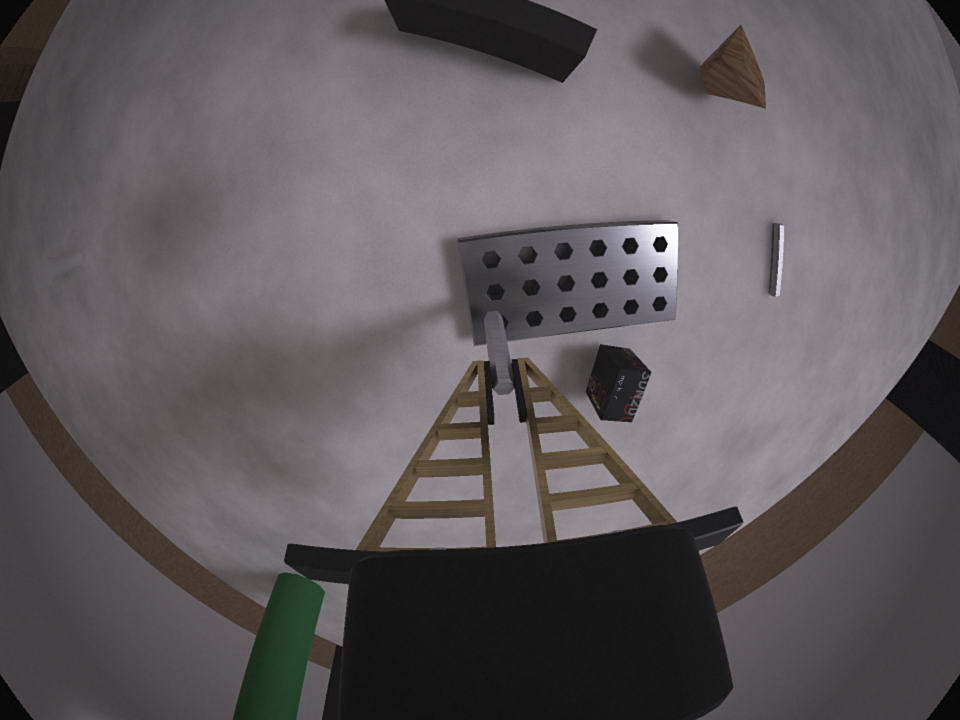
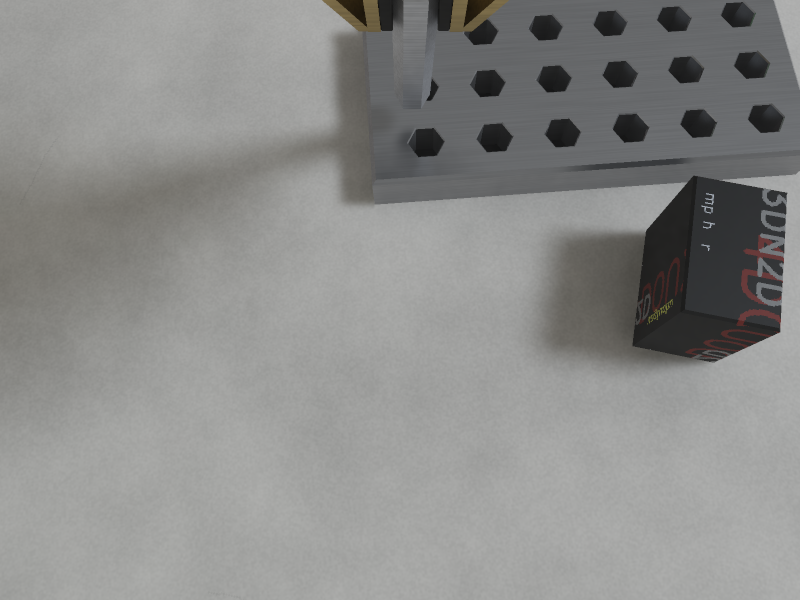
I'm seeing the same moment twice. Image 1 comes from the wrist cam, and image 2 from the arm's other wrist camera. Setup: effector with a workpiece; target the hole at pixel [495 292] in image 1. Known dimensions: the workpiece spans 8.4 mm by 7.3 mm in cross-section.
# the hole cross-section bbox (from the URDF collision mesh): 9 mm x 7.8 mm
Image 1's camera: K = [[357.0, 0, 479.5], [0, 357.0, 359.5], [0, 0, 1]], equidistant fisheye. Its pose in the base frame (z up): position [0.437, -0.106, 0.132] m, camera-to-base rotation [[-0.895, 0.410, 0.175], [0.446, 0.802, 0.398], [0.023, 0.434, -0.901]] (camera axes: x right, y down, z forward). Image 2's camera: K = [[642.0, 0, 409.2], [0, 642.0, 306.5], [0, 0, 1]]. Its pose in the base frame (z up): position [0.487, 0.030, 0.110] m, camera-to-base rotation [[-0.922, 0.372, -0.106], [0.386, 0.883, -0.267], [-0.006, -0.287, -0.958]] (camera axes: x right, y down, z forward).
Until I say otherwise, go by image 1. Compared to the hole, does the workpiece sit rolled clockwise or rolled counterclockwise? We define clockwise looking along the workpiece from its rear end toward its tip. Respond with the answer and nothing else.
clockwise
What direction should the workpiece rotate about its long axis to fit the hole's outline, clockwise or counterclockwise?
counterclockwise
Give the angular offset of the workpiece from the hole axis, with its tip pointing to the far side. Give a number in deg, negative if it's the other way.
-12.5
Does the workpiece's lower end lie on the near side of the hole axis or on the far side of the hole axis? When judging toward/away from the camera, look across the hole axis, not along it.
far side
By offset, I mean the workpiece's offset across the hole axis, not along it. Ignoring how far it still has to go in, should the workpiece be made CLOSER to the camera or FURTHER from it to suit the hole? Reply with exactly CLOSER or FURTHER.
CLOSER
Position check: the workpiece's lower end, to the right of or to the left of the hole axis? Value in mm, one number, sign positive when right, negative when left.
-4
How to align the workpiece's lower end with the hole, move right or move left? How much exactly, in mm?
right, 4 mm
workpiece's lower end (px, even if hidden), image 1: (492, 317)
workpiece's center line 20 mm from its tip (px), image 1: (496, 343)
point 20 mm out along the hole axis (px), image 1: (498, 304)
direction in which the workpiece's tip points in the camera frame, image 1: [-0.05, -0.62, 0.79]
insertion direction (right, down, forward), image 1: [-0.02, -0.43, 0.90]
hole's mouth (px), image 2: (420, 87)
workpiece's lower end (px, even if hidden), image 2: (412, 94)
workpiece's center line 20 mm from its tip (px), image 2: (413, 55)
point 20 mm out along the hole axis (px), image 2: (421, 32)
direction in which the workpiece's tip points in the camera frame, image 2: [-0.01, 0.07, 1.00]
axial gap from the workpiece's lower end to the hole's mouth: 10 mm
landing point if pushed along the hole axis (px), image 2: (412, 118)
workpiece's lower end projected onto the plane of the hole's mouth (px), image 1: (491, 311)
